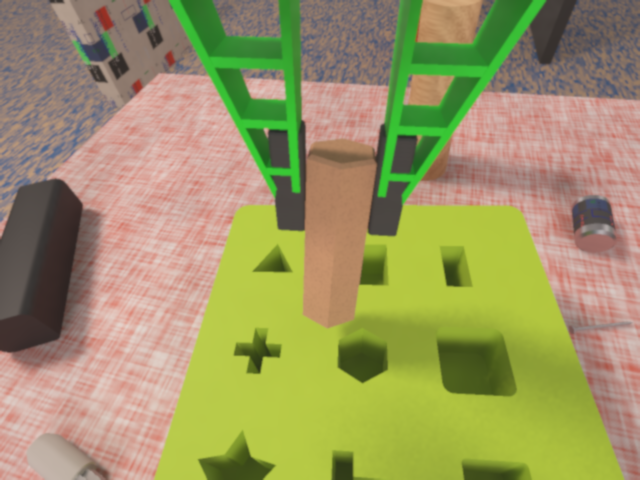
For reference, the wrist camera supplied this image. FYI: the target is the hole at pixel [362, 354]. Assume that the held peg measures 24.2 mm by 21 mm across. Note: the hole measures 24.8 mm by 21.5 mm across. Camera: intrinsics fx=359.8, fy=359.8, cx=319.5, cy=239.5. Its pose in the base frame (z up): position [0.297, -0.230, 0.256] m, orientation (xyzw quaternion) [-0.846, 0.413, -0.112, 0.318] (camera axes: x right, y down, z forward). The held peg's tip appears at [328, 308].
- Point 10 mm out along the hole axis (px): [362, 345]
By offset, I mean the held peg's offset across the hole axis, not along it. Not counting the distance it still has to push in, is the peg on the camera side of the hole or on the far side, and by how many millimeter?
On the far side, 13.1 mm.
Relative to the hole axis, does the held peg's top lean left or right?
Right
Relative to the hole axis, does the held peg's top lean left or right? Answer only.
Right
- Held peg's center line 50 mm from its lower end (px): [337, 205]
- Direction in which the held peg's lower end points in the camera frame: [-0.05, 0.82, 0.58]
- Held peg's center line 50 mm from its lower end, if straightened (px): [320, 231]
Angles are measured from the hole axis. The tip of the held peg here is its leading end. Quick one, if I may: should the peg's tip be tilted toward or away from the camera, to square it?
Away
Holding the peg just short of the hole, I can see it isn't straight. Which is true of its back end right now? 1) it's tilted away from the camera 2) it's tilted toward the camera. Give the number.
1
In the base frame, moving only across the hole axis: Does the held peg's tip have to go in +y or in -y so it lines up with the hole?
-y
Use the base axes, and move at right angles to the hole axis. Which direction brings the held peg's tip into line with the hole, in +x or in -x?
-x
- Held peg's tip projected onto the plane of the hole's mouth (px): [331, 327]
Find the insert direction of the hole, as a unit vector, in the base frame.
[0.00, 0.00, -1.00]
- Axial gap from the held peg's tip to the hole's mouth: 17.9 mm
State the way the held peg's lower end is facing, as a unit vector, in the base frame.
[-0.28, -0.08, -0.96]
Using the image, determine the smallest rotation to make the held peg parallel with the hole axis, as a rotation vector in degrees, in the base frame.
[5, -16, 0]
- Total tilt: 17 degrees
